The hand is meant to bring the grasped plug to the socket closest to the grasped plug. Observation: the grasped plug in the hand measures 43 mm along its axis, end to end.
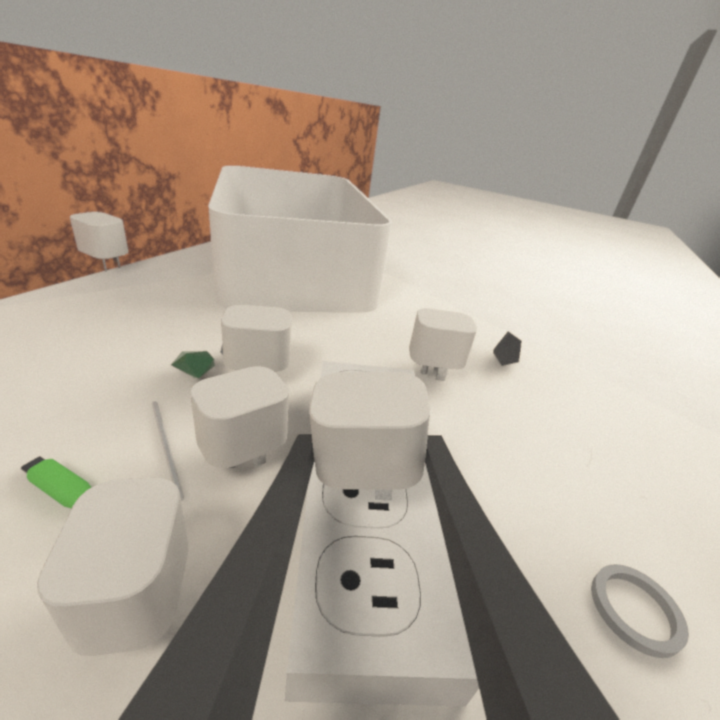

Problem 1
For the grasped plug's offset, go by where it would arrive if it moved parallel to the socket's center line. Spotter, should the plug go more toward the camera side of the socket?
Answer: No
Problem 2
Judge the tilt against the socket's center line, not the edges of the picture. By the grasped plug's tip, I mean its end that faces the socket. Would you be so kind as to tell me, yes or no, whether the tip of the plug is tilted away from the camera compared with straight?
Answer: Yes
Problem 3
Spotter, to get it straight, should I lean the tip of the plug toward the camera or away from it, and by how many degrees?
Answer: Toward the camera, 1.8°
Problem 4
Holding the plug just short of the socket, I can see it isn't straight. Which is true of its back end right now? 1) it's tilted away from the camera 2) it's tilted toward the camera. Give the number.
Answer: 2
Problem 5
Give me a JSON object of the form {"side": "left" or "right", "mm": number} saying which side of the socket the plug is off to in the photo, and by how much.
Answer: {"side": "right", "mm": 1}
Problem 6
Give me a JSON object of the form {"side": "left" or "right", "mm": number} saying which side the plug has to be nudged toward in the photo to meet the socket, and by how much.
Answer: {"side": "left", "mm": 1}
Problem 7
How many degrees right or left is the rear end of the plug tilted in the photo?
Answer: 7.9° left.
